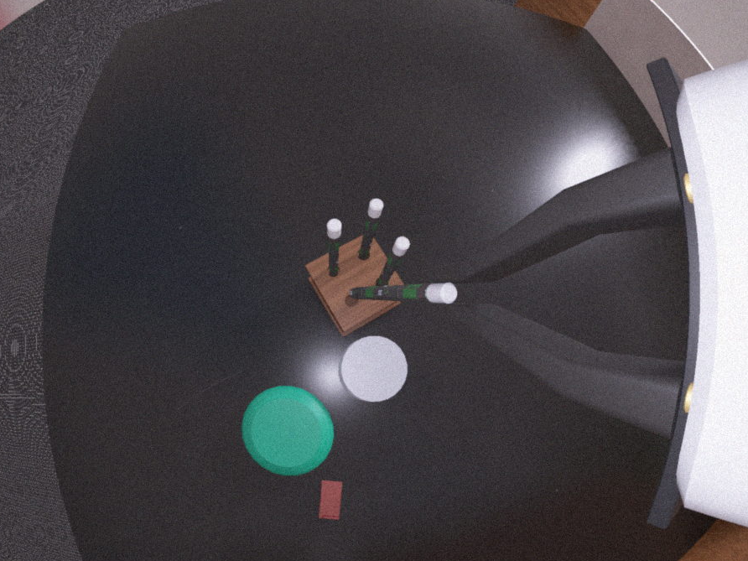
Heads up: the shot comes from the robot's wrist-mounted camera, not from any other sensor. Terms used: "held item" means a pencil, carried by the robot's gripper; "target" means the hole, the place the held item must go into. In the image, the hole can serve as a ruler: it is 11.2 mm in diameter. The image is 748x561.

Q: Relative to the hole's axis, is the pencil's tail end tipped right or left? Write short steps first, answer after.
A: Bottom at (347, 293)
50 mm back along its center line: (373, 293)
If it were straight, that would be at (351, 273)
The difference has a component of 23.2 px right
At about 1.6 px/mm, that's 23.2 / 1.6 = 14.5 mm
Its tail end leans asin(14.5 / 50) = 17° that way, so its bottom points left
Answer: Right
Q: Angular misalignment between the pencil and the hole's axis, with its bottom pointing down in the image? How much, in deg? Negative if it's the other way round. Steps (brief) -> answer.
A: Bottom at (347, 293)
50 mm back along its center line: (373, 293)
If it were straight, that would be at (351, 273)
The difference has a component of 17.6 px down in the image
At about 1.55 px/mm, that's 17.6 / 1.55 = 11.4 mm
Its tail end leans asin(11.4 / 50) = 13° that way, so its bottom points up in the image
Answer: -13
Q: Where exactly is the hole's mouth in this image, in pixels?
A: (351, 300)
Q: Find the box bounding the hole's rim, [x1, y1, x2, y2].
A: [344, 294, 357, 307]
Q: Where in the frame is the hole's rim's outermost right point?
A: (358, 300)
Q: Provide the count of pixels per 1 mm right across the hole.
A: 1.2
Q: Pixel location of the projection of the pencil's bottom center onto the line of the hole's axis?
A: (353, 292)
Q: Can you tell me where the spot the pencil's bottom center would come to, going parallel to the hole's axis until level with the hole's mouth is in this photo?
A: (346, 301)
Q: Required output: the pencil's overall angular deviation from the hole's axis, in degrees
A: 22 deg
